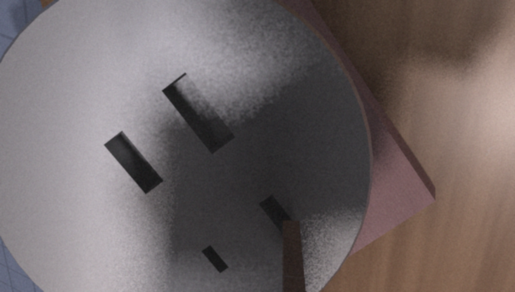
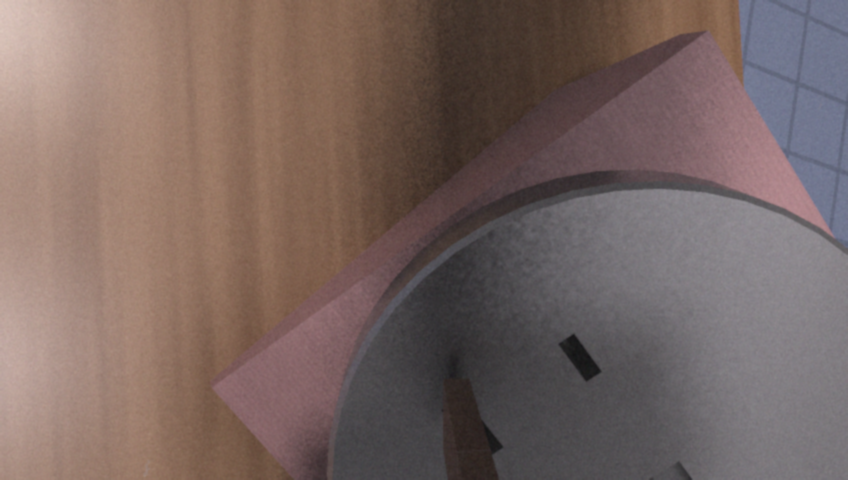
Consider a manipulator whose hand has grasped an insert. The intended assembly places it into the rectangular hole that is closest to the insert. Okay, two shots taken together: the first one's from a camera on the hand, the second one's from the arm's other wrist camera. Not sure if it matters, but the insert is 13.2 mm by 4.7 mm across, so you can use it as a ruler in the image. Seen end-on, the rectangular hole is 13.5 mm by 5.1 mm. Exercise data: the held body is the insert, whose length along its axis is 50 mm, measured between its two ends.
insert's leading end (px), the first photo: [290, 240]
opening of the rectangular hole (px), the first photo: [278, 216]
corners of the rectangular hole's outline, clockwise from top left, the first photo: [258, 203], [272, 194], [298, 228], [284, 237]
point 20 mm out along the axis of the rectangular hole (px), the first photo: [281, 247]
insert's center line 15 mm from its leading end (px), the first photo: [292, 270]
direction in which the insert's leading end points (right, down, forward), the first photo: [0.05, -0.31, 0.95]
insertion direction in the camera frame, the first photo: [0.00, -0.24, 0.97]
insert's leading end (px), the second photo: [455, 412]
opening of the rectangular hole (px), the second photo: [472, 428]
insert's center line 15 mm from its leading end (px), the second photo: [464, 452]
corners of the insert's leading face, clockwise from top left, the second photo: [442, 378], [469, 377], [468, 446], [442, 446]
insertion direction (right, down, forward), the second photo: [0.00, -0.25, 0.97]
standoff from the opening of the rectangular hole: 4.3 mm
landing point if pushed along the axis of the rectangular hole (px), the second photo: [454, 401]
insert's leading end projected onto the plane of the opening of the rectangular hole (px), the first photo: [289, 233]
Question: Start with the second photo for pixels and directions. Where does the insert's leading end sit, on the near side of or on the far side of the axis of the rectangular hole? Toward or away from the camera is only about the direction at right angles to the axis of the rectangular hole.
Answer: near side
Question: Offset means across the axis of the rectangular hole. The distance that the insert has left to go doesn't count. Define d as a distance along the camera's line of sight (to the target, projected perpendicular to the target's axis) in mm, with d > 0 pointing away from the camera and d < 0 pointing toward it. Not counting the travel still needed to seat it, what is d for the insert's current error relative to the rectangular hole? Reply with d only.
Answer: -6.1
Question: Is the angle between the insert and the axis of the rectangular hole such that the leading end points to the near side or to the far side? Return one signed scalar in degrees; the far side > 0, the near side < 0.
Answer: 4
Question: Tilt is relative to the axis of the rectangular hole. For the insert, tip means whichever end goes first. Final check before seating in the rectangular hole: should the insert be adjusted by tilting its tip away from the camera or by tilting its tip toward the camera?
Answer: It should be adjusted by tilting its tip 4° toward the camera.
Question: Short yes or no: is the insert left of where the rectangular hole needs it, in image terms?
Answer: Yes
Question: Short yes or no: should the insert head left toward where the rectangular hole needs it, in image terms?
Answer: No
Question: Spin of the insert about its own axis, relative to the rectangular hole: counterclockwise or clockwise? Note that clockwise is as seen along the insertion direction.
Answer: clockwise
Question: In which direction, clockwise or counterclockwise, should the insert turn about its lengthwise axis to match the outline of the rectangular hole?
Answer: counterclockwise
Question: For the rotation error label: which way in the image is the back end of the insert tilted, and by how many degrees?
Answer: Right, 3°
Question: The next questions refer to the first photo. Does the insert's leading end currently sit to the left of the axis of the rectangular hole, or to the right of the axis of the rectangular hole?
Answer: right
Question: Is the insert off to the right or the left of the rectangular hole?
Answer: It's off to the right.
